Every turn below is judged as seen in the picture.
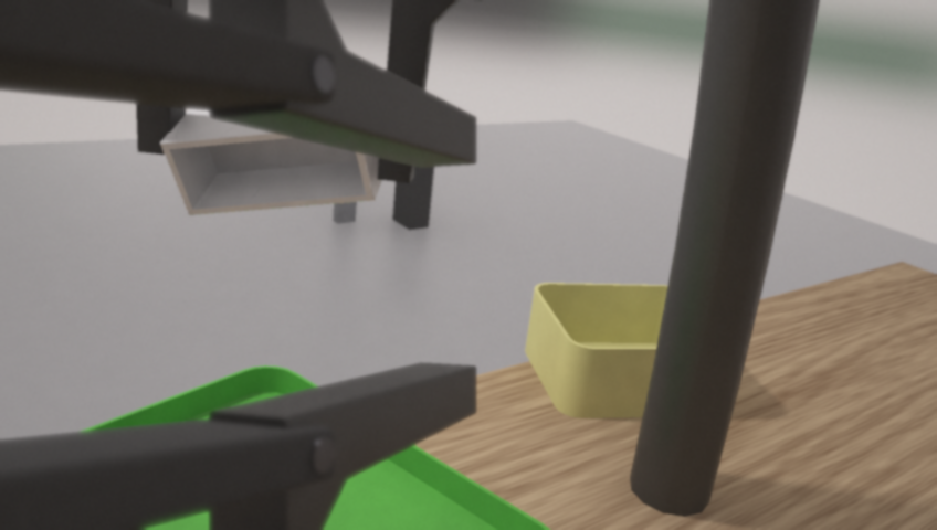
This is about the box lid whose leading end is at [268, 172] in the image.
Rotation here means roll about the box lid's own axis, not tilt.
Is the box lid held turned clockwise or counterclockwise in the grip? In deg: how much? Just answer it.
13° counterclockwise
